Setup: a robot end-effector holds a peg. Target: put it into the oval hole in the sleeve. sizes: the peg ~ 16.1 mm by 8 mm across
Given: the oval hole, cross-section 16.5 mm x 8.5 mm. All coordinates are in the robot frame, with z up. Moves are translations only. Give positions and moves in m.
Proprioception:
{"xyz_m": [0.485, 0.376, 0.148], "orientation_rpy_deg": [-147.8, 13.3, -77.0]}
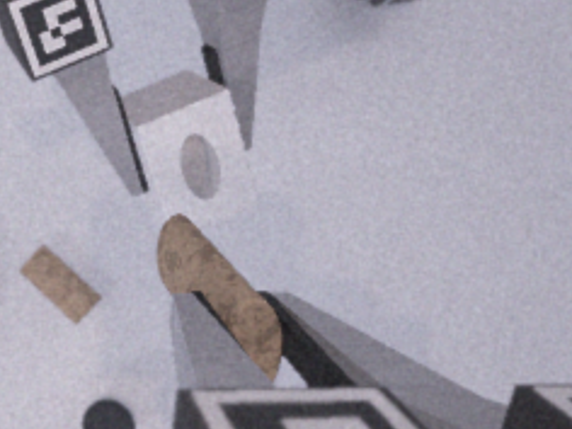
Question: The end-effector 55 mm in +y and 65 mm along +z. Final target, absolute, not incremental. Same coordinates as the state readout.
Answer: [0.485, 0.431, 0.213]
